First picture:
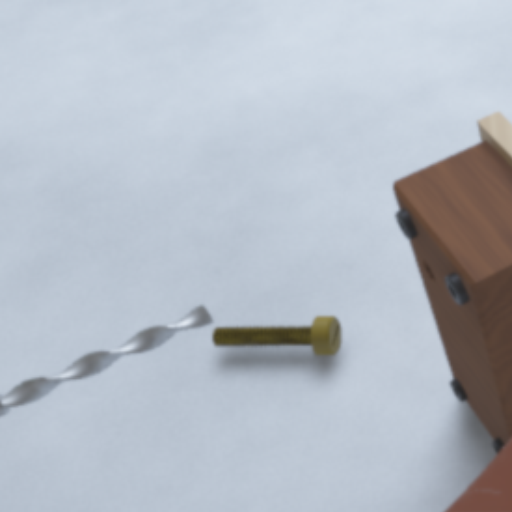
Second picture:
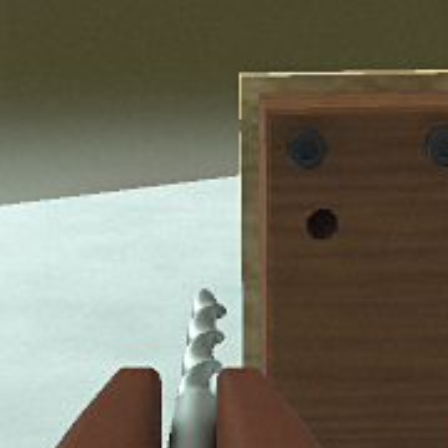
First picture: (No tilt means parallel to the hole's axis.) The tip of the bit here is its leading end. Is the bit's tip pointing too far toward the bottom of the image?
Yes

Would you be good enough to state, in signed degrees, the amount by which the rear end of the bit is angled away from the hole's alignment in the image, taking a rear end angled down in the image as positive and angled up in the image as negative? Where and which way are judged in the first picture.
-2°

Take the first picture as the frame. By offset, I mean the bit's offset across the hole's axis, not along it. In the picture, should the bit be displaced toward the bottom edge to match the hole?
Yes

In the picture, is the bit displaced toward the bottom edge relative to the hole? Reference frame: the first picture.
No

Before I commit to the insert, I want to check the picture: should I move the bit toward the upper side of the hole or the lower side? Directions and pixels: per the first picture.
Move it toward the lower side in the picture.

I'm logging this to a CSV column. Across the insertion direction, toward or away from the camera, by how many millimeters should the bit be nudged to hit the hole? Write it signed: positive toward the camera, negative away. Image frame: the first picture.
12

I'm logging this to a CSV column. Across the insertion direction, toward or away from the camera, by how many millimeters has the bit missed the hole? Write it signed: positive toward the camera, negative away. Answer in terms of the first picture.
-12

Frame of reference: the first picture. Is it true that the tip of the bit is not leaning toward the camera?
No

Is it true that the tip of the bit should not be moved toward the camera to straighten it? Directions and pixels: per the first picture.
Yes
